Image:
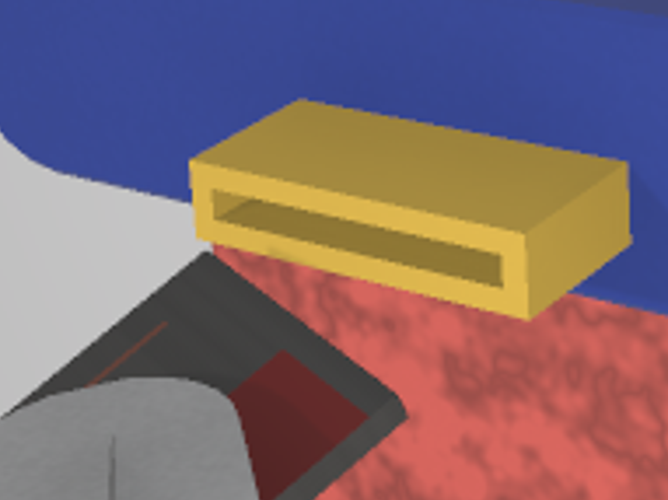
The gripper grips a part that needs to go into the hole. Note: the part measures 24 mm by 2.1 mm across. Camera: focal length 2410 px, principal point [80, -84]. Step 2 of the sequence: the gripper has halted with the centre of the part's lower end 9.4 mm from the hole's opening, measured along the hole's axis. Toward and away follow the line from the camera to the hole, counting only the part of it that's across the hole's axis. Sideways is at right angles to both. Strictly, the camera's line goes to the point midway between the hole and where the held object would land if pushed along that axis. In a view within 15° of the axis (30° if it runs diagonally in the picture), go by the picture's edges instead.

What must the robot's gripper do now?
Tilt the part's tail end 7° up in the image and 34° toward the camera, pivoting on its leading end. Shift the part 3.3 mm up in the image and 0.5 mm away from the camera. Then slide it straight in.
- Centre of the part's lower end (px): [302, 326]
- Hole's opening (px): [350, 236]
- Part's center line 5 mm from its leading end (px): [246, 374]
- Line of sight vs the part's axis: 79°
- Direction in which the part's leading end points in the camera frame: [0.77, -0.59, 0.23]
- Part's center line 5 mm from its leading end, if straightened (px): [257, 356]
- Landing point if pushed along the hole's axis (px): [382, 273]
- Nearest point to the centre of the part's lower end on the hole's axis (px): [270, 287]
